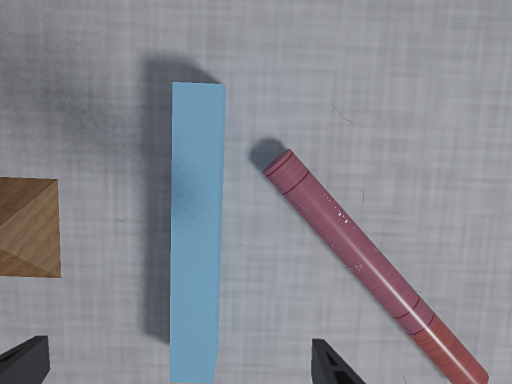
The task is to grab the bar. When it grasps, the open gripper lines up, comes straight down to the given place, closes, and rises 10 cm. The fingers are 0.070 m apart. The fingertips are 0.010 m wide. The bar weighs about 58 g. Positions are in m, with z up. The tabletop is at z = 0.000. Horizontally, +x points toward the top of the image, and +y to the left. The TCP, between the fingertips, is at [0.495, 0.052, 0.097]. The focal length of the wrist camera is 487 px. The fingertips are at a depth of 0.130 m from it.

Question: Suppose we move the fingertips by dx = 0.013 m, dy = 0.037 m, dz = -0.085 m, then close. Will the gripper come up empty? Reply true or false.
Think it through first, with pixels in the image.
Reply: Open fingertips: [44, 226] and [205, 228]
Their height above the table: 0.012 m
Way in: a finger hits the bar at [209, 249].
Answer: true

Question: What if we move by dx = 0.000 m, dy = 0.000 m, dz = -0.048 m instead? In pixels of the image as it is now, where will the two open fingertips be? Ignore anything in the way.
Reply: [103, 286] and [296, 288]
